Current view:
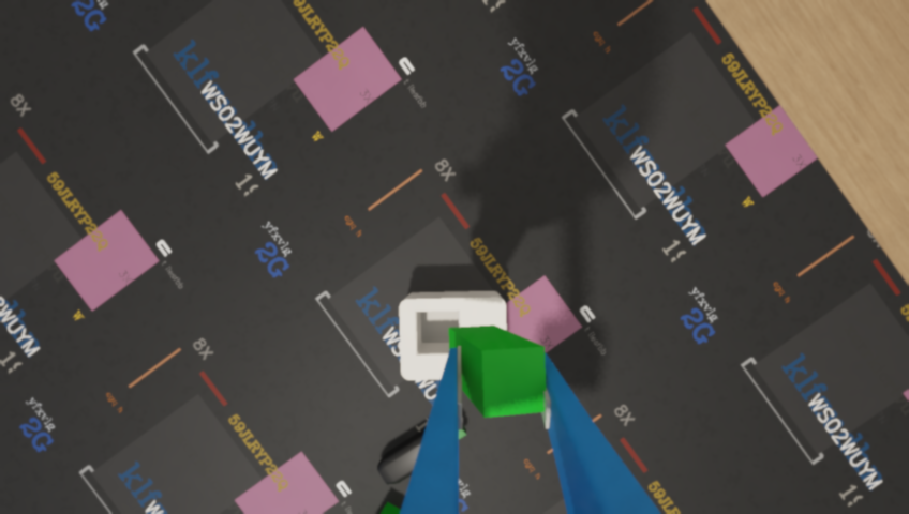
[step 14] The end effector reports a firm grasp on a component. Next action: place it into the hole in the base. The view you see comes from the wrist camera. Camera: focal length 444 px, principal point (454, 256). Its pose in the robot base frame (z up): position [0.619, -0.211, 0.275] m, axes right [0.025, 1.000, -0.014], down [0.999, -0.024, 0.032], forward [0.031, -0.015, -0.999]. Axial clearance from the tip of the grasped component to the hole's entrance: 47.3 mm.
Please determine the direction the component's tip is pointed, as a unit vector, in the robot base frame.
[0.06, -0.21, -0.98]
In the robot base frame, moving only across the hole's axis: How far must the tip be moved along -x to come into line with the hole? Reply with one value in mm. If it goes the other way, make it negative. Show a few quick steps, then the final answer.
Move right ≈ -17.7 mm, along [0.02, 1.00, 0.00]
Move toward the bottom of the picture ≈ 2.1 mm, along [1.00, -0.02, 0.00]
x: -17.7 × 0.02 + 2.1 × 1.0 = 1.7 mm
Final answer: -1.7
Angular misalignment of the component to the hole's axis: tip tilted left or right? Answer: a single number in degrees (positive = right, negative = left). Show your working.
Tip at (472, 349)
50 mm back along its center line: (506, 375)
If it were straight, that would be at (476, 385)
The difference has a component of 31.0 px right
At about 3.02 px/mm, that's 31.0 / 3.02 = 10.3 mm
Its tail end leans asin(10.3 / 50) = 12° that way, so its tip points left
Final answer: -12
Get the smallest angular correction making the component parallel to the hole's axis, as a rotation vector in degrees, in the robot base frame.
[12, 3, 0]
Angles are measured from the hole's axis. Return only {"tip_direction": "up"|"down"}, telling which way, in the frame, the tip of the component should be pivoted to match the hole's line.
{"tip_direction": "up"}
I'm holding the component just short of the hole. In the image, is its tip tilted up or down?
Down
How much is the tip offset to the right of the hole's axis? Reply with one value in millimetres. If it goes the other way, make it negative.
17.7
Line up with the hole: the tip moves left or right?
left
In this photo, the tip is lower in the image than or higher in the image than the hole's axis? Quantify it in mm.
higher, 2.1 mm
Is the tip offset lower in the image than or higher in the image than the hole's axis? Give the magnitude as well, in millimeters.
higher, 2.1 mm
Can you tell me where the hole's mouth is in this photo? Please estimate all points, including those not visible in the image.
(437, 332)
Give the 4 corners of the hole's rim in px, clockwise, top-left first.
(416, 311), (458, 310), (459, 353), (417, 354)
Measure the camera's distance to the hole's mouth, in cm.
24.8 cm
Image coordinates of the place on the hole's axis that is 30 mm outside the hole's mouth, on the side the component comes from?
(434, 345)
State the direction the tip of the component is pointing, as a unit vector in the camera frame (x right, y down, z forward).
[-0.19, 0.03, 0.98]
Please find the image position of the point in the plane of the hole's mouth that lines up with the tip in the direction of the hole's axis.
(470, 328)
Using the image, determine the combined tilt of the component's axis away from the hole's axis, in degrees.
12°
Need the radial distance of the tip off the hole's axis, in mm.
17.8 mm
